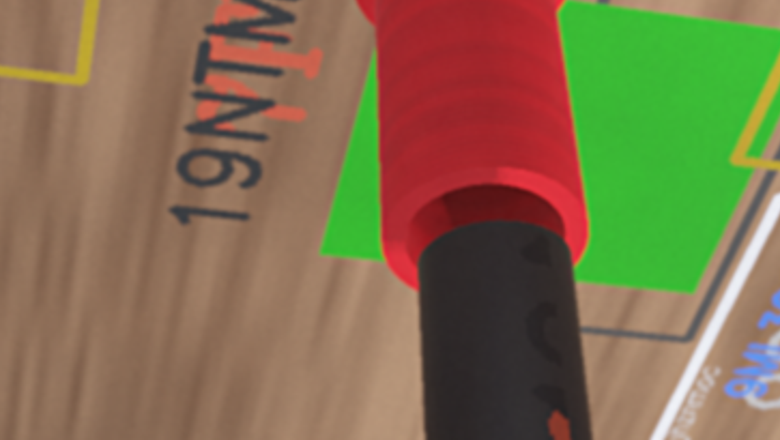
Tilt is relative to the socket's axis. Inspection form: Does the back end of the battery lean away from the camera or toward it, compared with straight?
The back end leans 8.6° away from the camera.

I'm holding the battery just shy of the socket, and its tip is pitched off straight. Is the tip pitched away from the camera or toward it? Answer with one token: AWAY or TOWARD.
TOWARD

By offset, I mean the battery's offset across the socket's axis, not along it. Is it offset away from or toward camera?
Toward

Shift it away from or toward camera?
Away

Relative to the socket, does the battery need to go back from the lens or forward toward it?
Back from the lens, 6.9 mm.
